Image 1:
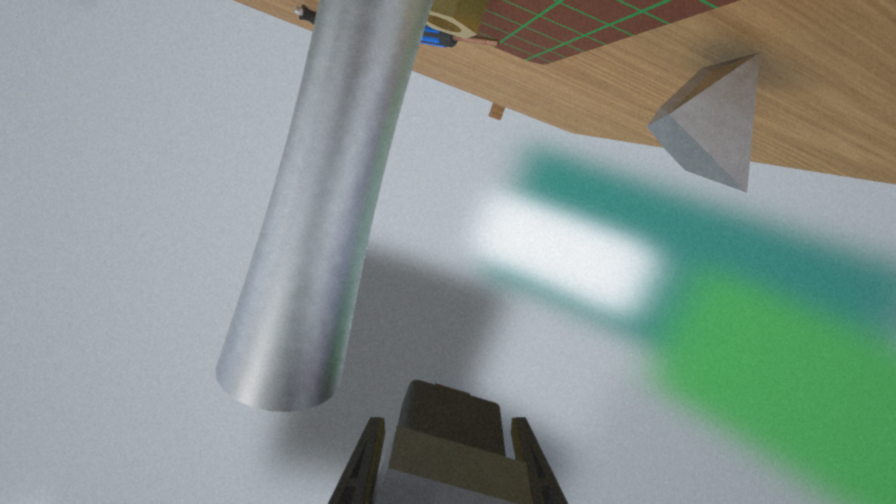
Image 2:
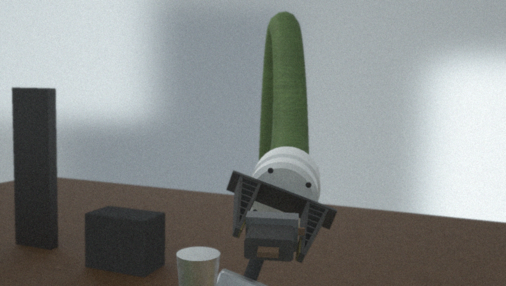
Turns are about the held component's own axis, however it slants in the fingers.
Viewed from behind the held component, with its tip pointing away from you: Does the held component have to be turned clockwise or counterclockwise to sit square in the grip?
counterclockwise
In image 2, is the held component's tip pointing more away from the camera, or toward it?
toward
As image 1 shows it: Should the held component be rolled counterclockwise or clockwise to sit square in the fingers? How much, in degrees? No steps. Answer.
19° counterclockwise
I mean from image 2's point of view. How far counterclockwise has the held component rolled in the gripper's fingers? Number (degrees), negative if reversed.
+19
